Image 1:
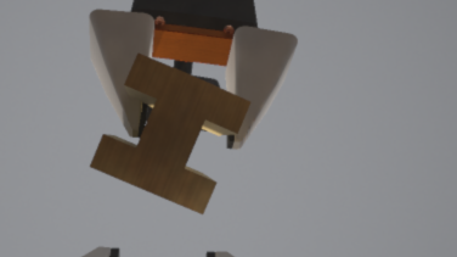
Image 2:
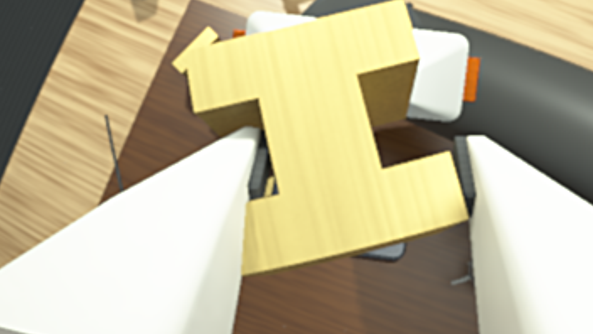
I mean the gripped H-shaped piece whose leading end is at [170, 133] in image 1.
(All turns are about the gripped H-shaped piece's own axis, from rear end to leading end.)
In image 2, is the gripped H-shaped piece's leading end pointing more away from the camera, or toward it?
away
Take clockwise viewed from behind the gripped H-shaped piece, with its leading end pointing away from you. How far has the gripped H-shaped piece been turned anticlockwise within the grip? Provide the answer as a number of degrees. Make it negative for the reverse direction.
16.6
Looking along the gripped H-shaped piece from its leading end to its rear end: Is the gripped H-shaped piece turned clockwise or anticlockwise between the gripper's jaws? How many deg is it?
clockwise, 16.6°
